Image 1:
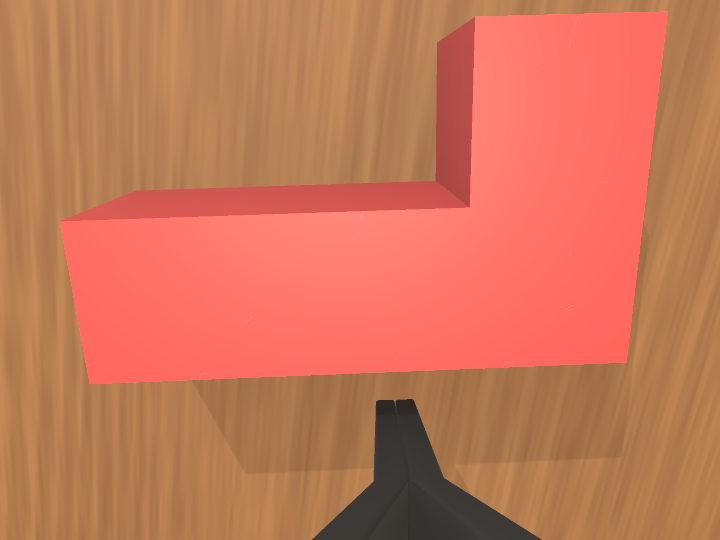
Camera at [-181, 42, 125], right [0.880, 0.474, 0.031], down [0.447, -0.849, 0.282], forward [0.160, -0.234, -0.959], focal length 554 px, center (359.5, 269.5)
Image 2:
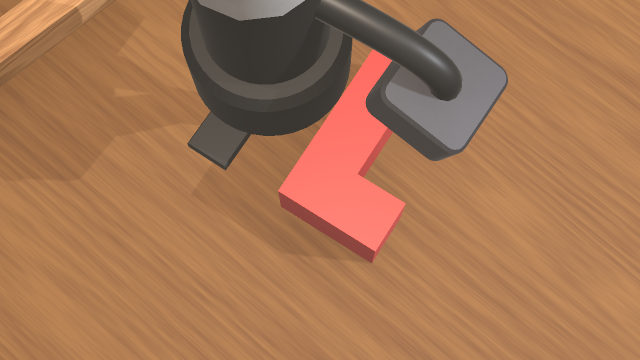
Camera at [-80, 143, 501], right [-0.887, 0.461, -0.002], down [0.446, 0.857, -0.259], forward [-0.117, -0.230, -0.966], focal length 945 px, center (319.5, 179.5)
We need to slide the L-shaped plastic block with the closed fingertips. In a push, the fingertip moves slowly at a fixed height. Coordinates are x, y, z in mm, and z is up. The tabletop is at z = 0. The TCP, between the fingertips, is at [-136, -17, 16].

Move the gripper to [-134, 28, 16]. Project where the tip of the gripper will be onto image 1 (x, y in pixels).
[511, 281]

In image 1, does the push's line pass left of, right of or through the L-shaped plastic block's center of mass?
Right of it

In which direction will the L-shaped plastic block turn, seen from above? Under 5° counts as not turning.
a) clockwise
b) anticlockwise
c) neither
b
